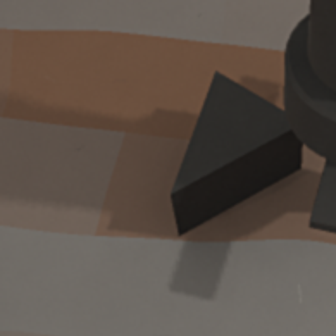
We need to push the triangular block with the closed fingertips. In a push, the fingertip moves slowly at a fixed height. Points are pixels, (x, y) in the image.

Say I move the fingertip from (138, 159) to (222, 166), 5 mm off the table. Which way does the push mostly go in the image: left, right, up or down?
right

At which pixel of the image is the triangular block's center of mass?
(232, 151)

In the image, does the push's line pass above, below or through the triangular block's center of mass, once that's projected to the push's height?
Through it

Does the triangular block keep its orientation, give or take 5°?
Yes
